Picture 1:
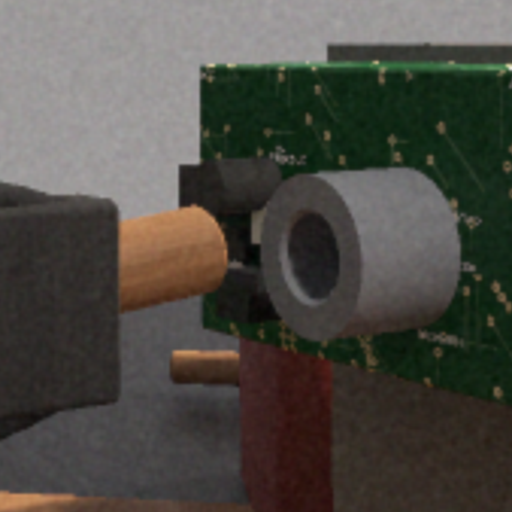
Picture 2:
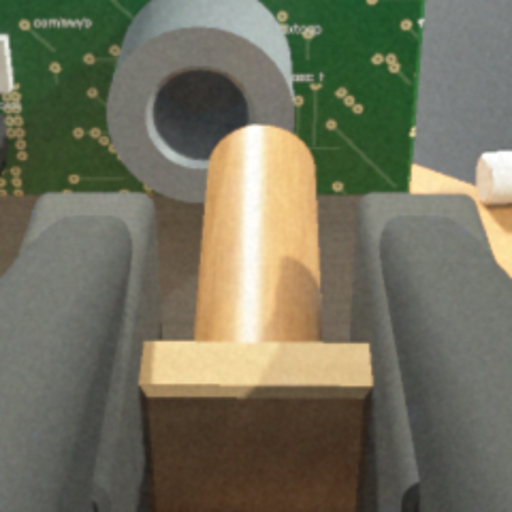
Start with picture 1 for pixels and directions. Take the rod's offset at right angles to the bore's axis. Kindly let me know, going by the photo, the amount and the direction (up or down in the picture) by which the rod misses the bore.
Up, 1.9 mm

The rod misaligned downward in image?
No

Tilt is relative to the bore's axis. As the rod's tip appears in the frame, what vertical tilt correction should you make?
Tip tilted down

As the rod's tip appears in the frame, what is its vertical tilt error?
Tip tilted up

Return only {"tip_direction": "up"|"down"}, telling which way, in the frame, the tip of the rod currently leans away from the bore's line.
{"tip_direction": "up"}

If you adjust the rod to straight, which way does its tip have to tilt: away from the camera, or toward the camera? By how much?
Away from the camera, 2 degrees

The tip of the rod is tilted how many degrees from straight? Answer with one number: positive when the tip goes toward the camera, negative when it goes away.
+2°

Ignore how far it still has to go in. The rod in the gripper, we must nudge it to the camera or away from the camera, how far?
Away from the camera, 6.1 mm.
